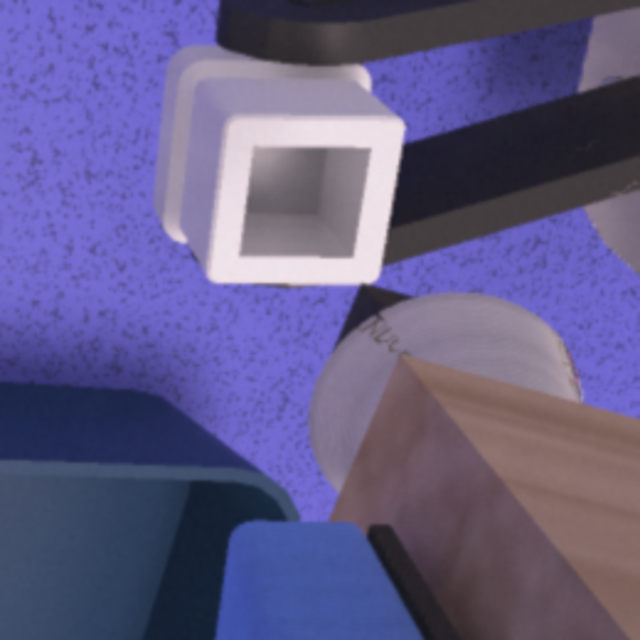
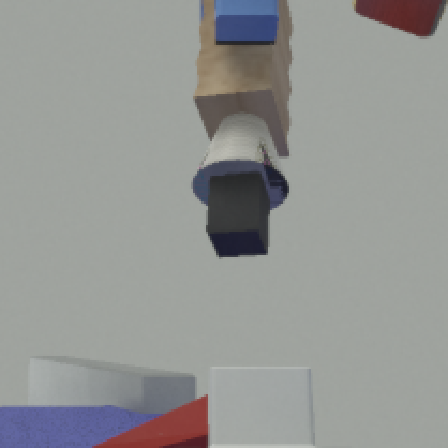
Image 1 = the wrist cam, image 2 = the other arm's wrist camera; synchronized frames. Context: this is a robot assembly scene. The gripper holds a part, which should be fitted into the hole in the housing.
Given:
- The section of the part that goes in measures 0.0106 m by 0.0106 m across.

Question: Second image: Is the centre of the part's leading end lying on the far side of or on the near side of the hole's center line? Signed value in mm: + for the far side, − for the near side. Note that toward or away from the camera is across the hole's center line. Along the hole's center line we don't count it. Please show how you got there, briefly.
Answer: The second image: tip at (237, 244), hole at (257, 381)
The first image: tip at (394, 351), hole at (304, 202)
Let g be the gap along the axis, d the offset away from the second image's camera, and s the offset to the right in the second image
s ≈ -3.2 mm
In the second image it looks 27.5 mm out along the axis: 0.95 g - 0.31 d = 27.5
In the first image it looks -2.0 mm across the axis (right is positive): -0.69 d + 0.72 s = -2.0
Solving: g = 28.8 mm, d = -0.4 mm
Answer: -0.4
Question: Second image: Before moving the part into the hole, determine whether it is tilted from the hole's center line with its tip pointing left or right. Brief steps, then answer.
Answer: Tip at (237, 244)
50 mm back along its center line: (247, 52)
If it were straight, that would be at (233, 44)
The difference has a component of 14.1 px right
At about 4.45 px/mm, that's 14.1 / 4.45 = 3.2 mm
Its back end leans asin(3.2 / 50) = 4° that way, so its tip points left
Answer: Left
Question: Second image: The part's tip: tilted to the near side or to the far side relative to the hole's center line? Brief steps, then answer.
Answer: Tip at (237, 244)
50 mm back along its center line: (247, 52)
If it were straight, that would be at (233, 44)
The difference has a component of 7.1 px to the far side
At about 2.89 px/mm, that's 7.1 / 2.89 = 2.5 mm
Its back end leans asin(2.5 / 50) = 3° that way, so its tip points to the near side
Answer: Near side
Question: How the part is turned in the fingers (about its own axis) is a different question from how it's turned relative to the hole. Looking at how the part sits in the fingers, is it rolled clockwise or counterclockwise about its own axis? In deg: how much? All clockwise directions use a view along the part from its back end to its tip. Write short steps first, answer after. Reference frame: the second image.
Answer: Across its tip, its midline runs from (213, 246) to (262, 242)
Square in the fingers, that would run from (212, 242) to (262, 245)
So it's rolled about 14° clockwise
Answer: Clockwise, 14°
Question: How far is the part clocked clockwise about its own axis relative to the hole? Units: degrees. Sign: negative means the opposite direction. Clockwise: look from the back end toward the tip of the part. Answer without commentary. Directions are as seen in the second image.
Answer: 14
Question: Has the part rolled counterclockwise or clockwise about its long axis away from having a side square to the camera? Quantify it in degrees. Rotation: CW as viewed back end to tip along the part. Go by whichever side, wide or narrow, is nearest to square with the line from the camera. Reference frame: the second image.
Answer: Clockwise, 13°
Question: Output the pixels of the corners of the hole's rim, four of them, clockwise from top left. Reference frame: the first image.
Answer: (253, 145), (372, 147), (353, 258), (238, 256)
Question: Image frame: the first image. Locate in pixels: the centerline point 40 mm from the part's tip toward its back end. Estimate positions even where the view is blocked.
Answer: (584, 589)
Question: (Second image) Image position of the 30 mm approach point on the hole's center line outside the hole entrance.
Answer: (253, 239)
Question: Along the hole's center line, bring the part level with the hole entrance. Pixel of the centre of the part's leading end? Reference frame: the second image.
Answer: (240, 381)
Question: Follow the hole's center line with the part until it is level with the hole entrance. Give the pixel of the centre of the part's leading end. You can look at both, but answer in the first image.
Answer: (302, 232)
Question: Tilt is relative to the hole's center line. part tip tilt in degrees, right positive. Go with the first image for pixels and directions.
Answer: 3
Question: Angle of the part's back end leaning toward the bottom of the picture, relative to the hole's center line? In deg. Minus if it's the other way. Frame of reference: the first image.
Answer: -4
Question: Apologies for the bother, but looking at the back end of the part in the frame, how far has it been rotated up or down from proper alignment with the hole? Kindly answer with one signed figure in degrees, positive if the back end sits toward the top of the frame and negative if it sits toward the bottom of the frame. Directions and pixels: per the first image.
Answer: +4°
